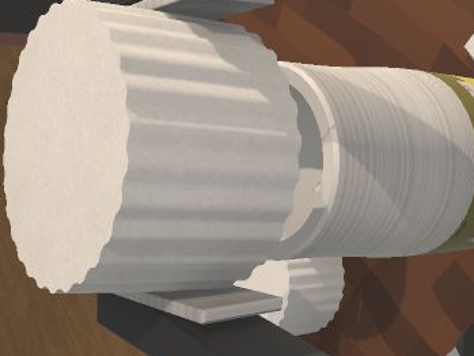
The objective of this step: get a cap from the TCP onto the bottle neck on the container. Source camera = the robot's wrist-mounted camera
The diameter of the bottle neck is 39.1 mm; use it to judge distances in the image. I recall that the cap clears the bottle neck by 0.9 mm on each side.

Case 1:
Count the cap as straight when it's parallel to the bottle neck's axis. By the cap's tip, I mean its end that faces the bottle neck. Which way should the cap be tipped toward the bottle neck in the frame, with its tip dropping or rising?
rising

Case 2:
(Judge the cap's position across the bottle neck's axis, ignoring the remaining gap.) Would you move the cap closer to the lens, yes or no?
No

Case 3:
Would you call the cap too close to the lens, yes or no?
Yes

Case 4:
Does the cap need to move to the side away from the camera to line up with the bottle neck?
Yes

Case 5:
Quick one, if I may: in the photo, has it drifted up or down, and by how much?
Up, 1 mm

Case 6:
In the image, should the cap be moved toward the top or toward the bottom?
Bottom
